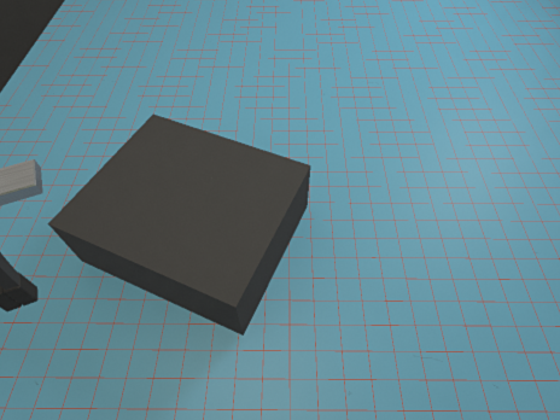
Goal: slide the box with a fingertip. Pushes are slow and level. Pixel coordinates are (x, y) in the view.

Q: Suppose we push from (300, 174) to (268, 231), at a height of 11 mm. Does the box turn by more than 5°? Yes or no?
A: Yes
